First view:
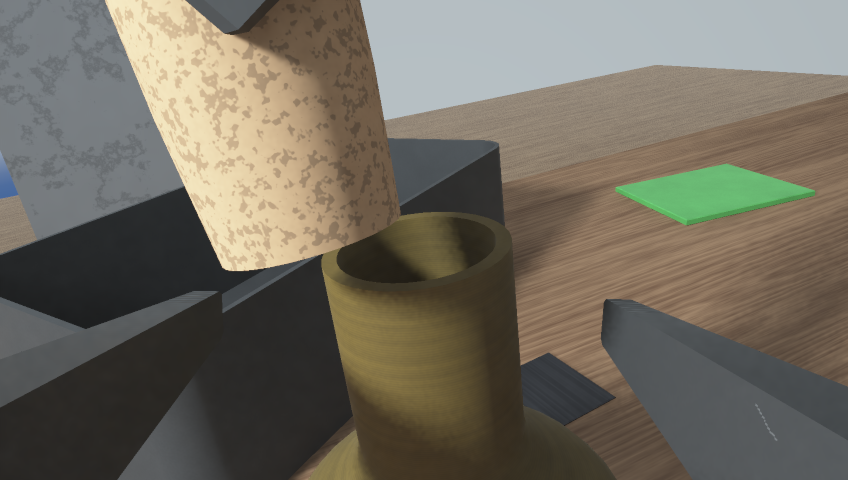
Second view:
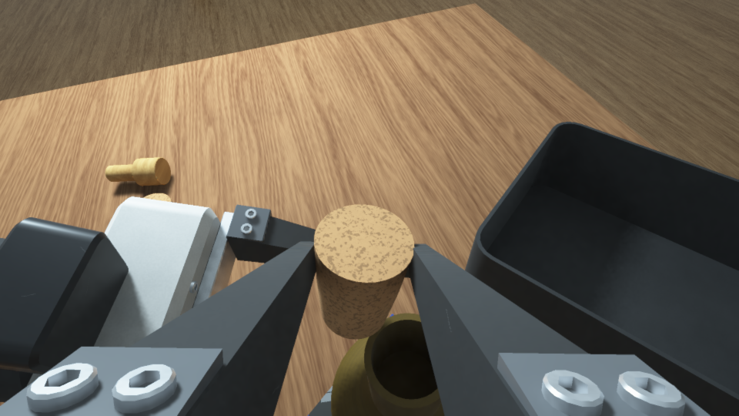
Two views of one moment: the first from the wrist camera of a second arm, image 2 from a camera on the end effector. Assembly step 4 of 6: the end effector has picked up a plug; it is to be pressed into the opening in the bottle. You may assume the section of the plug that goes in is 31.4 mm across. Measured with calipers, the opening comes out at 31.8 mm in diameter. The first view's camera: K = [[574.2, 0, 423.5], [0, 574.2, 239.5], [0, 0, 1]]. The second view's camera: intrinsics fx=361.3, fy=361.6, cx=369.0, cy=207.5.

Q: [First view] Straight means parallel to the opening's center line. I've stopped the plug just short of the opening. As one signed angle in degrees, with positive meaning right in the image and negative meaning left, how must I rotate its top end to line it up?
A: 6°

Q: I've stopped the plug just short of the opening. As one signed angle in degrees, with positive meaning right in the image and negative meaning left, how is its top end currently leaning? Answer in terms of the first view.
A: -6°

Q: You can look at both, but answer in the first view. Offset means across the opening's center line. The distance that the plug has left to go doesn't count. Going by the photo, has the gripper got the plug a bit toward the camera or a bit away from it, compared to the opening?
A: A bit toward the camera, 21 mm.

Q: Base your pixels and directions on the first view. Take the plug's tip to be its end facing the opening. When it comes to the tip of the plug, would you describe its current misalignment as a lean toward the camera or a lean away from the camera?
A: Toward

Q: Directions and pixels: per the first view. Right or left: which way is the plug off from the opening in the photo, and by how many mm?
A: Left, 17 mm

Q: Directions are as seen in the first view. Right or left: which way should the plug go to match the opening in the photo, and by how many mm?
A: Right, 17 mm
